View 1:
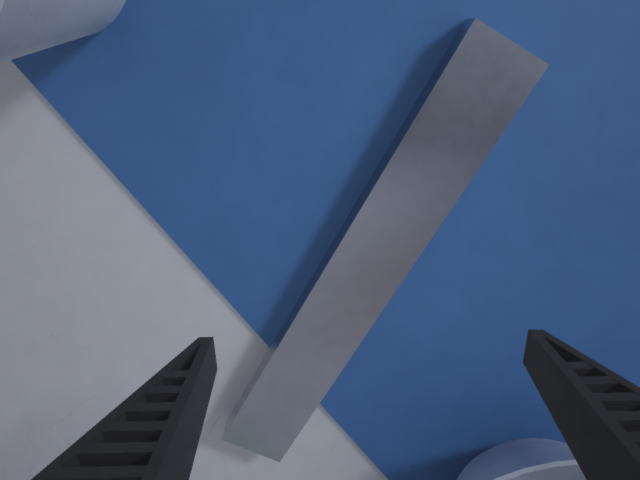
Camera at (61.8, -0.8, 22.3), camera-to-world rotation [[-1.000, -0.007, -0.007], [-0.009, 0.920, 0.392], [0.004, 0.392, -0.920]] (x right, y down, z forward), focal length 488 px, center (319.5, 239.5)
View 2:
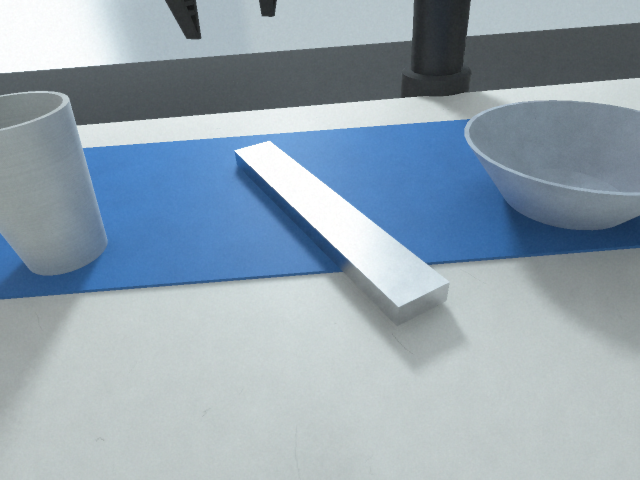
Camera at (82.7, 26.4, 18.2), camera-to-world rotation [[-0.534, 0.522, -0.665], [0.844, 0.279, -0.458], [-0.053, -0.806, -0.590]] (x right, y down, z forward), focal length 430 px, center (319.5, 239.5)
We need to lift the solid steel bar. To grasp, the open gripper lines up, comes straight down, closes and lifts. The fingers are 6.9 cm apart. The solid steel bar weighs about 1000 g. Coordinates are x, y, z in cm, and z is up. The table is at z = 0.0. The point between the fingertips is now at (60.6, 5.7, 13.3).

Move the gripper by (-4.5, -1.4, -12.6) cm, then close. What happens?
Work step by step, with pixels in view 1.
Open fingertips: (366, 159) and (520, 155)
Their height above the table: 0.7 cm
Way in: clear.
The fingers overlap it by 0.8 cm from their tips.
Width at the pads: 4.7 cm
Once gripped, the pads press on it about 30° from head-on.
Weight: about 1000 g
Center of mass: (357, 276), 6.8 cm horizontally from the middle of where it's gripped
That's more twist than the pads can resist.
Answer: It swings in the fingers, since they grip too far from its center of mass.

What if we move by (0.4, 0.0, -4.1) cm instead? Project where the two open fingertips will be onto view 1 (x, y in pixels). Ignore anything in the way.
(229, 269) and (459, 264)

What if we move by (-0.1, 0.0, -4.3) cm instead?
(245, 267) and (472, 262)

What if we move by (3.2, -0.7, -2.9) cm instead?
(117, 266) and (371, 260)

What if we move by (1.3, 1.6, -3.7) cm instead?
(200, 323) and (426, 318)
